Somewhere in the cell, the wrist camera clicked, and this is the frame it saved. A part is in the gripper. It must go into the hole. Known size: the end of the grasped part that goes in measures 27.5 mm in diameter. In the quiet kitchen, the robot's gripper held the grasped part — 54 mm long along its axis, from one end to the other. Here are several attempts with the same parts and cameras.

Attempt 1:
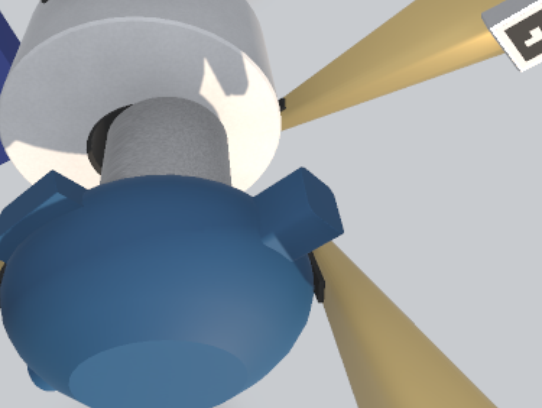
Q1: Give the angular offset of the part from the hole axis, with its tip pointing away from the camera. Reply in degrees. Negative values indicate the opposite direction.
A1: -0.2

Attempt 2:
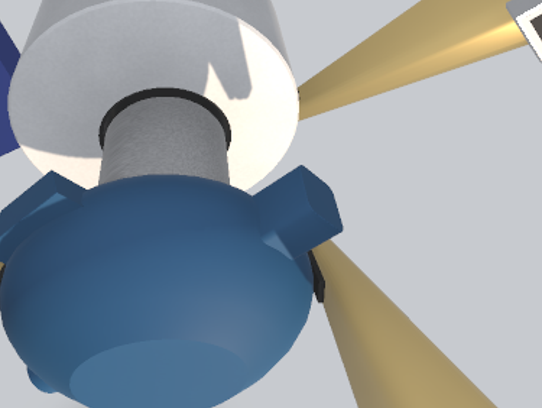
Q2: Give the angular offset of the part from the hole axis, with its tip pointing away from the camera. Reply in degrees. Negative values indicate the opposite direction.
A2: 0.0

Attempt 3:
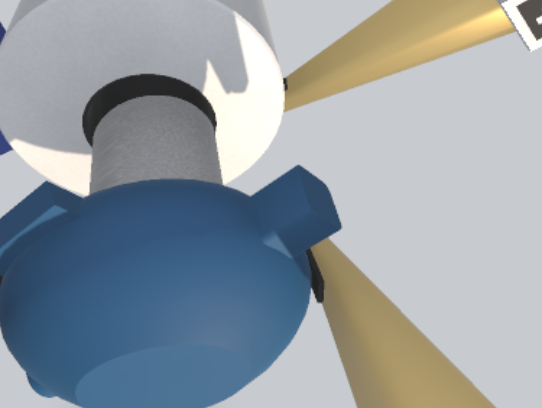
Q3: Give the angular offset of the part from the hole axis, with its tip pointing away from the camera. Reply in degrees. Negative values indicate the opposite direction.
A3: -1.7

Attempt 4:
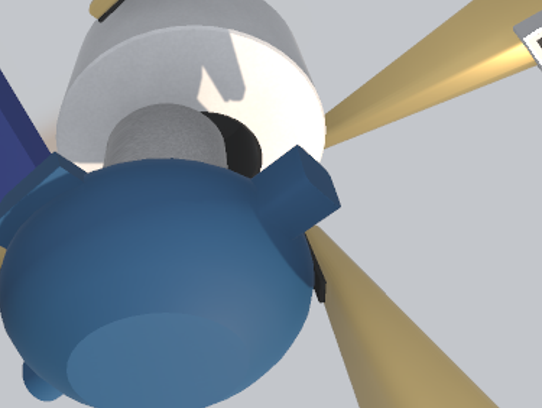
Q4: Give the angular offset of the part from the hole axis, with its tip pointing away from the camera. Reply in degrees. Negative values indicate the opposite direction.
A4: 0.0

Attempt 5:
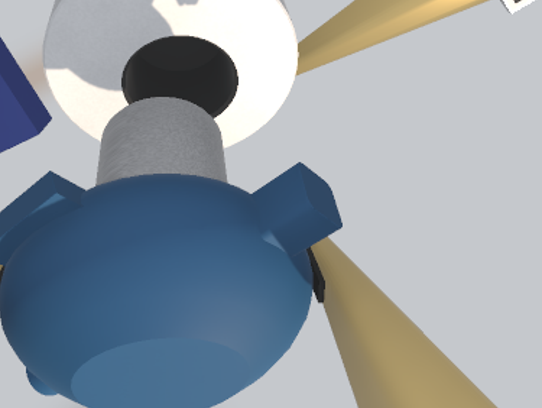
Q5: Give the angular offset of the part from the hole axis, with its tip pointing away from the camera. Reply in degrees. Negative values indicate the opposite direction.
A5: 0.2

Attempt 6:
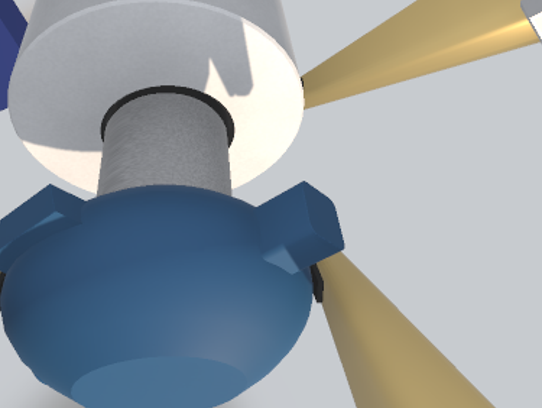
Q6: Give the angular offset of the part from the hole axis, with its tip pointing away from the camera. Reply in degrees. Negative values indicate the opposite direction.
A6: 0.0

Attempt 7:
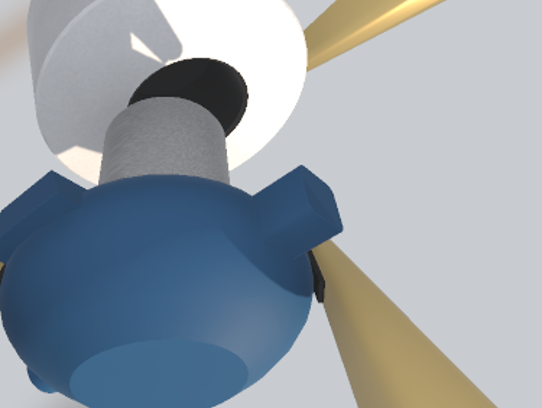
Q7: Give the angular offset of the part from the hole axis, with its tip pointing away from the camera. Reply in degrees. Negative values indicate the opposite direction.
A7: 3.7

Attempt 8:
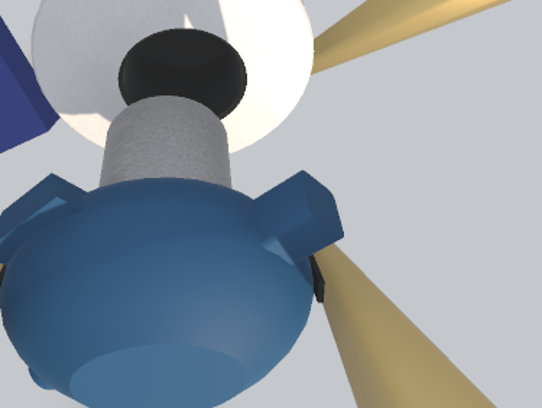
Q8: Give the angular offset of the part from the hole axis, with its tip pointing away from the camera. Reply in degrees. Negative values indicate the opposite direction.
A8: -1.3
